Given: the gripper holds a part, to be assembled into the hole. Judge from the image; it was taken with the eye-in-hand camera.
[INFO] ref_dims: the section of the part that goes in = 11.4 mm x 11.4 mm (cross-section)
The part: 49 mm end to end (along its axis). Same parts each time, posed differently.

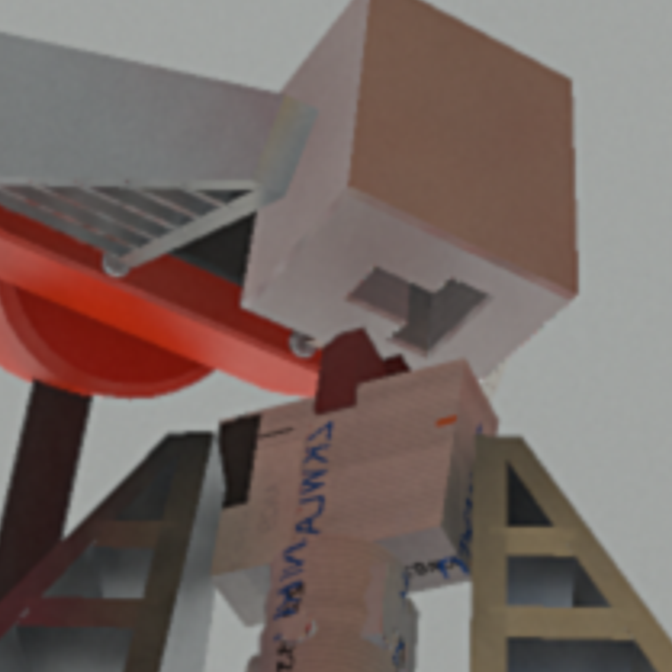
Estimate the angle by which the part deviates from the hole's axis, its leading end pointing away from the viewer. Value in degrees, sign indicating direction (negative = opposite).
+7
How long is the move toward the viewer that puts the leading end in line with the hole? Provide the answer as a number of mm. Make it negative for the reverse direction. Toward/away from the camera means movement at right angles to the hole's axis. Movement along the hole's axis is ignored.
+1
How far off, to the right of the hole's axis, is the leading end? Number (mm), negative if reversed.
-5
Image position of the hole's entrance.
(410, 306)
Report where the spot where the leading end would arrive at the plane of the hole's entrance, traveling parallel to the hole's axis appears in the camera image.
(369, 306)
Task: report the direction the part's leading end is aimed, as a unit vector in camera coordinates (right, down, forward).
[0.08, -0.61, 0.79]

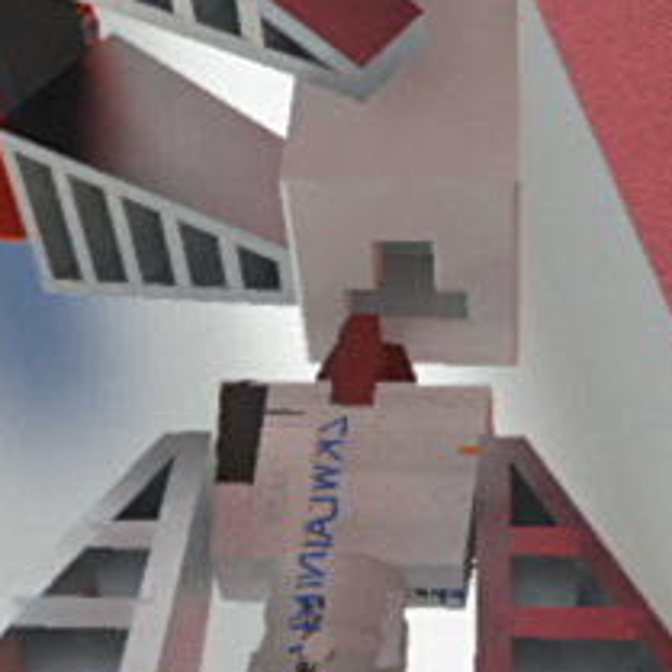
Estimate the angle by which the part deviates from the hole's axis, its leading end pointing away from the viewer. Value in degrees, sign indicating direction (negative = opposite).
0
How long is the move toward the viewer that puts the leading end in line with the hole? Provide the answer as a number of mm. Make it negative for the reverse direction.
+7
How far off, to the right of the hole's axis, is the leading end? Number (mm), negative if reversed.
-4
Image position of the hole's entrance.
(406, 284)
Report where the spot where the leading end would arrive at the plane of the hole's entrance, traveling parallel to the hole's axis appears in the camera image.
(368, 322)
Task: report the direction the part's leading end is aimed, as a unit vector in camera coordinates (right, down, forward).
[0.09, -0.71, 0.70]

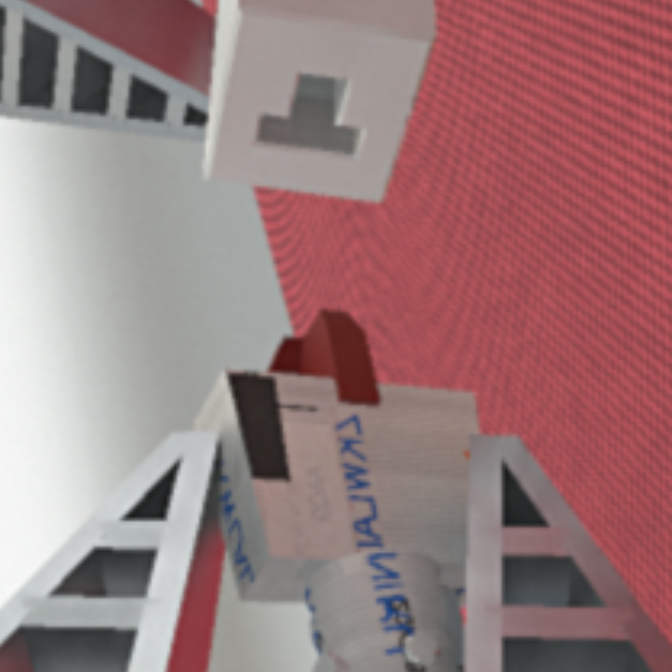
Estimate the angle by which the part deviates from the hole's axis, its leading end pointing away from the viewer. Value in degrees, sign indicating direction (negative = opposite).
-1
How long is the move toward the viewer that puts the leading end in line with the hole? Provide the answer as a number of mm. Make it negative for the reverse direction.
-2
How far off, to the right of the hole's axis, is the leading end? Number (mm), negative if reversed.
+1
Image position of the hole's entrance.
(314, 115)
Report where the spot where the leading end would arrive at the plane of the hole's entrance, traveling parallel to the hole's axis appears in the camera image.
(323, 106)
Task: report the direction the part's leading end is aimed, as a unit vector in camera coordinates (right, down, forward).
[-0.18, -0.73, 0.66]

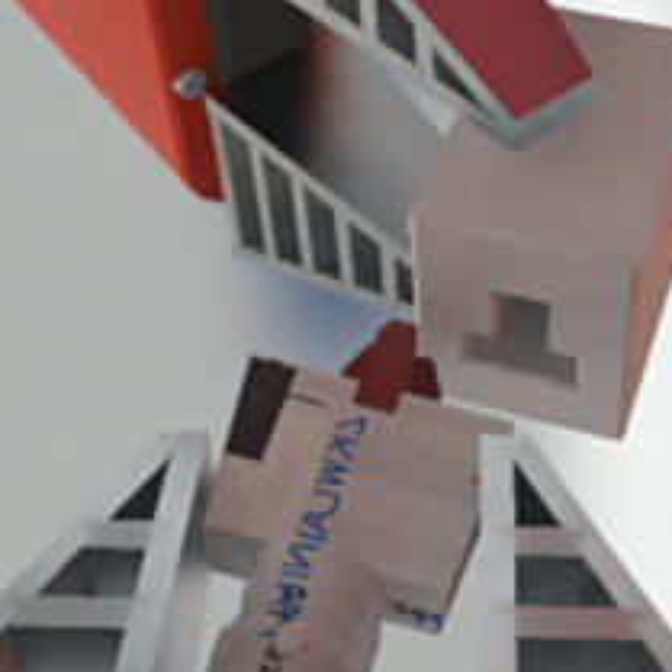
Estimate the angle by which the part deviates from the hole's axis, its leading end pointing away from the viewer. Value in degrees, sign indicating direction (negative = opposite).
+3
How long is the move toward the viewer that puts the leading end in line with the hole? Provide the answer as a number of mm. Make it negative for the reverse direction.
+5
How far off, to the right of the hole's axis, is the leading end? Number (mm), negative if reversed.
-12
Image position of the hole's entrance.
(519, 338)
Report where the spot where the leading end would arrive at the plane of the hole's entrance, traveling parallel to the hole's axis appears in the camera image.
(412, 321)
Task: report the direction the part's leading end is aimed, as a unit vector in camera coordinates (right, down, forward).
[0.27, -0.66, 0.70]

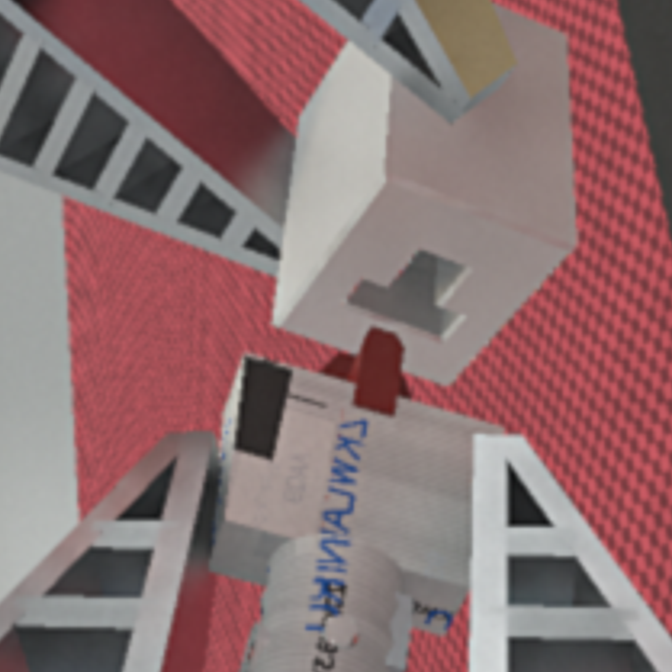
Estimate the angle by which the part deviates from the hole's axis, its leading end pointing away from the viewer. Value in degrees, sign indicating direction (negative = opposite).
+7
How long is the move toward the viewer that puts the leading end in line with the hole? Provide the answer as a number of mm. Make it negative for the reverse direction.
-2
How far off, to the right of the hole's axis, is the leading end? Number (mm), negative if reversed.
-5
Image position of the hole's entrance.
(418, 292)
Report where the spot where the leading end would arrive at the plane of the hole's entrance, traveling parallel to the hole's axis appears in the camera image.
(379, 279)
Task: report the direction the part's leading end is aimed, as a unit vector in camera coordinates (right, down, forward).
[0.12, -0.62, 0.78]
